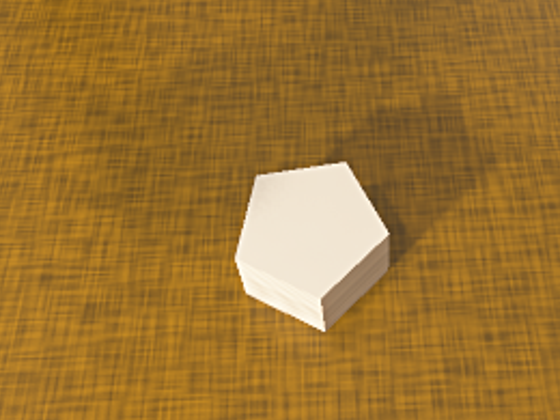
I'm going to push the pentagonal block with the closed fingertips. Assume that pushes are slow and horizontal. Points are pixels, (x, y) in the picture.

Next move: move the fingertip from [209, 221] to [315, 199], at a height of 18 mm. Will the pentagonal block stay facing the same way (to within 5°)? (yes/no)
no
